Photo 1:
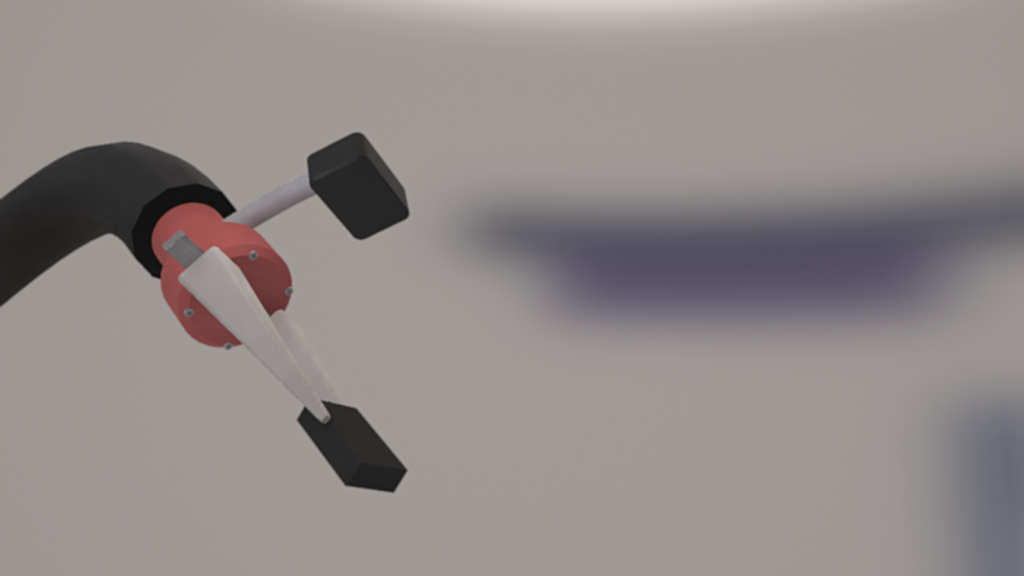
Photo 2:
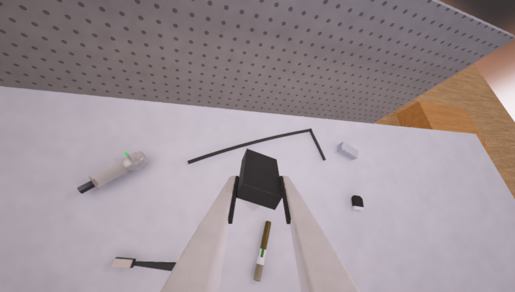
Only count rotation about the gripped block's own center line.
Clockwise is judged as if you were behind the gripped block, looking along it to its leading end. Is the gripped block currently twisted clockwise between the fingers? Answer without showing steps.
Yes
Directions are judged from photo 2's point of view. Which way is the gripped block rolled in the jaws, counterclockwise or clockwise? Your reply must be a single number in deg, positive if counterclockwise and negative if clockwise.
-22.5
